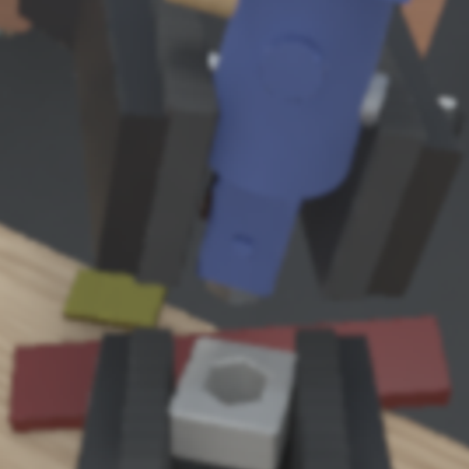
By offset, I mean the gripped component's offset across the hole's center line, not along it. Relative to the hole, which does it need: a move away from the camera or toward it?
toward

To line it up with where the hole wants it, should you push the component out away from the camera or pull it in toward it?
Pull in

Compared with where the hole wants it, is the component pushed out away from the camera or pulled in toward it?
Pushed out

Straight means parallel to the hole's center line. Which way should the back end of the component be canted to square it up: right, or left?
It should be canted left.

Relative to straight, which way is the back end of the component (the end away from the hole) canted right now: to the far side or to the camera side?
Camera side

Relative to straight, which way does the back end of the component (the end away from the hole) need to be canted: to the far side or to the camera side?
Far side
